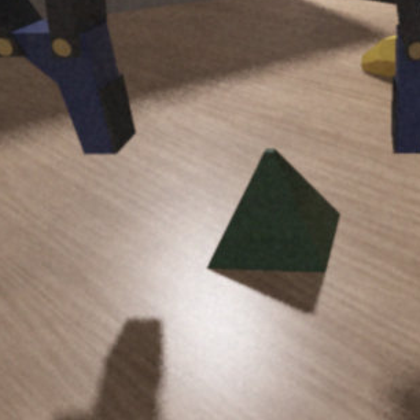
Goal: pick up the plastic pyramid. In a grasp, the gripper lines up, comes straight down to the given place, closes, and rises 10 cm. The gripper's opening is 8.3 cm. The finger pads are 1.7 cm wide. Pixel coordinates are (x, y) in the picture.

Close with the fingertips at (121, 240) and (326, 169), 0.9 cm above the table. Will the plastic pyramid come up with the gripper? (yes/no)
no
